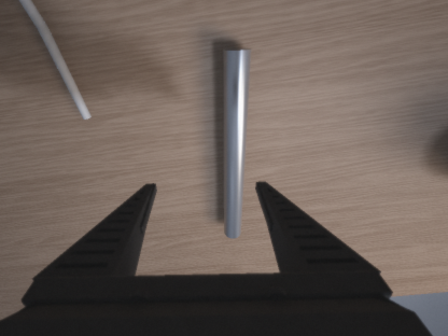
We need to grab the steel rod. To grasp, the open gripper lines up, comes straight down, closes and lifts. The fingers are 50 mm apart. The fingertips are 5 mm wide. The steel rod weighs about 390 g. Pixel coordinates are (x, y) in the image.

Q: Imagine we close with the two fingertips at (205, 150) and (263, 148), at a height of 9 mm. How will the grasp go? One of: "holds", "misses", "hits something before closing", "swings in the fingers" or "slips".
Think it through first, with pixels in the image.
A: Way in: clear.
The fingers overlap it by 10 mm from their tips.
Width at the pads: 18 mm
Once gripped, the pads press on it head-on.
Weight: about 390 g
Center of mass: (234, 161), 12 mm horizontally from the middle of where it's gripped
The pads can hold that.
Answer: holds
